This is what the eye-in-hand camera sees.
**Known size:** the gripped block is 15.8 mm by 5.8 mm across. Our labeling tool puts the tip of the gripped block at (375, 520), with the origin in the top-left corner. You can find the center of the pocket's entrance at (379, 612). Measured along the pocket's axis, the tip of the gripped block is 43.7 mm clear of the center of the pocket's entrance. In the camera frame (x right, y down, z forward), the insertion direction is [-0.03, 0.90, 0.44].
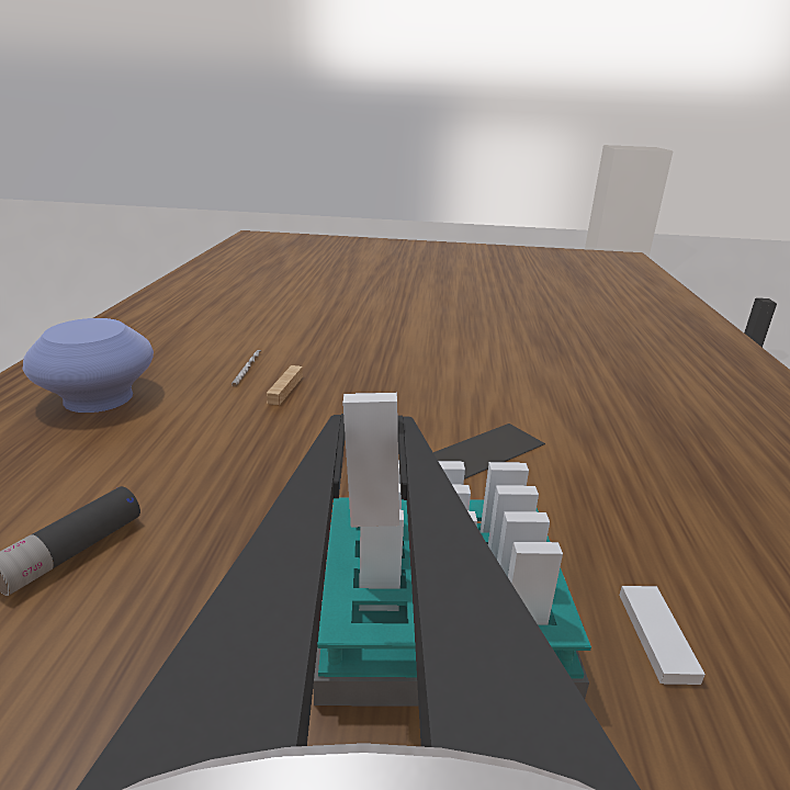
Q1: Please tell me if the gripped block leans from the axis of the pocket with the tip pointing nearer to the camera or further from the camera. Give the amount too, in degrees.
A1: 0°
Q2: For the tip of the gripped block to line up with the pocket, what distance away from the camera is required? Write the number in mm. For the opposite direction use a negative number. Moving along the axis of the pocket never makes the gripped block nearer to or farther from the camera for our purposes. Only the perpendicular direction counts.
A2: 3
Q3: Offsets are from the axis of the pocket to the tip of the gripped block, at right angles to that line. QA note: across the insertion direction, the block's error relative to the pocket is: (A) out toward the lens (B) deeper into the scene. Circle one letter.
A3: A
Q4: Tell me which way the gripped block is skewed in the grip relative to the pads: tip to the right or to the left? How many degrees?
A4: Right, 3°
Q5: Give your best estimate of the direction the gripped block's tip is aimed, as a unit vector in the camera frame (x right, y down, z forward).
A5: [0.02, 0.90, 0.44]
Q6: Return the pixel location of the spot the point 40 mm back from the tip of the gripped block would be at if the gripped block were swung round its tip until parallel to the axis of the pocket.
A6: (378, 413)
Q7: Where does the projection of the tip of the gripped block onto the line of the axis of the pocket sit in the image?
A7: (383, 516)
